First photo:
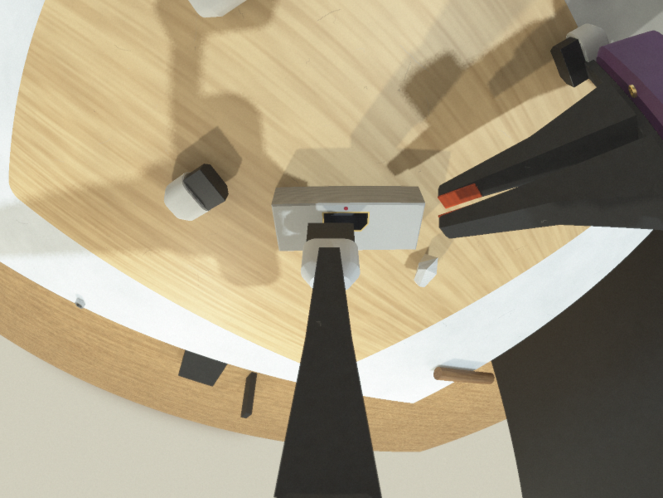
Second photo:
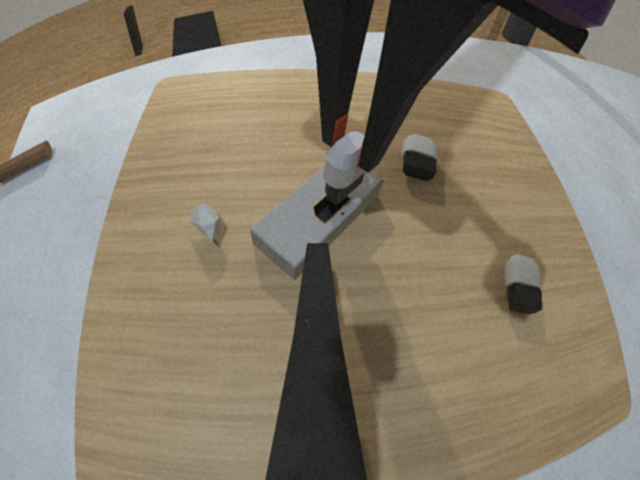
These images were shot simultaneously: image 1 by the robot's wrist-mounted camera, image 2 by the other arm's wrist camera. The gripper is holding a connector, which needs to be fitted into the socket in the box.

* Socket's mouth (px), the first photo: [345, 221]
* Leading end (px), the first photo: [330, 231]
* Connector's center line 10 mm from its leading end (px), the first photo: [330, 245]
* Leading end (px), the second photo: [341, 188]
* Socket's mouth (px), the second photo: [330, 204]
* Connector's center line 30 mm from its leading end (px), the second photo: [350, 146]
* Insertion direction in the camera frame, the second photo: [-0.08, 0.48, 0.87]
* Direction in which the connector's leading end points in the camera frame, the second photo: [-0.08, 0.48, 0.87]
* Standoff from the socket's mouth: 7.6 mm
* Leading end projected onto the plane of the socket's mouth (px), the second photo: [339, 196]
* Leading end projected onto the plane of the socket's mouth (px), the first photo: [330, 221]

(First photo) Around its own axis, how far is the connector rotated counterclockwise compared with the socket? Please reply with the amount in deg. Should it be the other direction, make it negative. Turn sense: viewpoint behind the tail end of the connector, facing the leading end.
-2

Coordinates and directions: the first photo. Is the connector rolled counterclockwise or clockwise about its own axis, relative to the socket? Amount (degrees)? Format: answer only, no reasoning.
Clockwise, 2°

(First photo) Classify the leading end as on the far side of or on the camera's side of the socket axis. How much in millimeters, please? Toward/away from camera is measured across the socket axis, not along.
Camera's side, 0.5 mm

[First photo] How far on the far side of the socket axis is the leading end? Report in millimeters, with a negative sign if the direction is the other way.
-0.5
